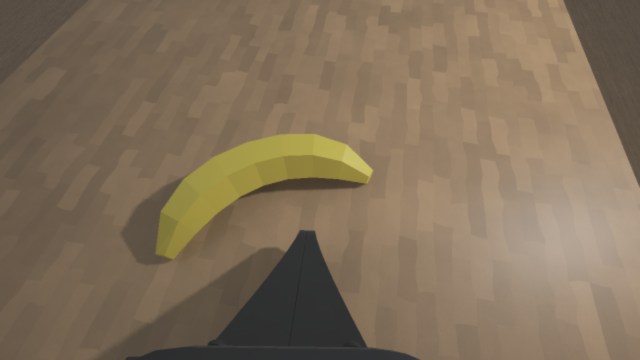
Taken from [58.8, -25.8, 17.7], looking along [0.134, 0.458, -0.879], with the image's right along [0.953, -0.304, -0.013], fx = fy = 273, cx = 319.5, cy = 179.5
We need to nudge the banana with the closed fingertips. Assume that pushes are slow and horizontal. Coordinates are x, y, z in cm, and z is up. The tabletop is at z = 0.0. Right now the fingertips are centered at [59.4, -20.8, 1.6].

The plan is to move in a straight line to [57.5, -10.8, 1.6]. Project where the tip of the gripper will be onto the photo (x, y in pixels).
[246, 121]

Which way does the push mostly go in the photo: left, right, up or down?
up

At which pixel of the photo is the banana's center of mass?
[259, 175]

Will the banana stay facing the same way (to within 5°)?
No
